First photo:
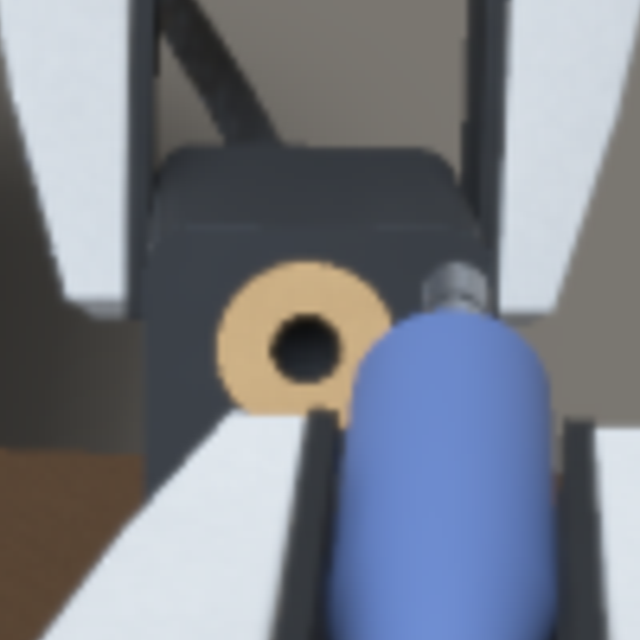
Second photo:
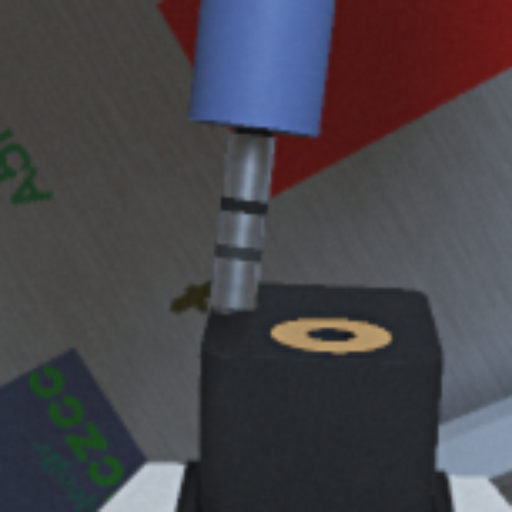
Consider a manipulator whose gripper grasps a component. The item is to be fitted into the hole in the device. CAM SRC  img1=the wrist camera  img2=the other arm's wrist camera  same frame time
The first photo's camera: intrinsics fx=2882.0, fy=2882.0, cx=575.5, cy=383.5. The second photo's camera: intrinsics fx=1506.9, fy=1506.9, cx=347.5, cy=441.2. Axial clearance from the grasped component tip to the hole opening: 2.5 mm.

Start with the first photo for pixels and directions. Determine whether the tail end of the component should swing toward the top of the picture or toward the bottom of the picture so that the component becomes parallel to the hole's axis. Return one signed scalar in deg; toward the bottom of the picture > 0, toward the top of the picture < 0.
-10

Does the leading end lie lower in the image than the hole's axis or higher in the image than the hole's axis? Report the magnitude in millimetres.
3.7 mm higher

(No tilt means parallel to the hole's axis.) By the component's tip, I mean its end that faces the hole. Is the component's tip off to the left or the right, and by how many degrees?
The right, 5°

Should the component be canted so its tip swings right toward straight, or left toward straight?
Left
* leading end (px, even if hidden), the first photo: [455, 289]
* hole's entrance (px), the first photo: [306, 349]
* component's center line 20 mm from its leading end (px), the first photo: [449, 457]
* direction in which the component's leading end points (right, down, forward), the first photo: [-0.02, -0.43, 0.90]
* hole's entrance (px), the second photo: [331, 335]
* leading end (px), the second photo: [231, 313]
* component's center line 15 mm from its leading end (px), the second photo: [254, 115]
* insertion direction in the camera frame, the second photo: [-0.05, 0.94, 0.34]
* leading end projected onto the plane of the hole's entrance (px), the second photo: [230, 345]
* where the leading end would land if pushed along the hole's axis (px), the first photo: [452, 279]

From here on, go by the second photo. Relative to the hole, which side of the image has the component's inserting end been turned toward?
Left

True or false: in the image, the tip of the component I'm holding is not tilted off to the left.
False
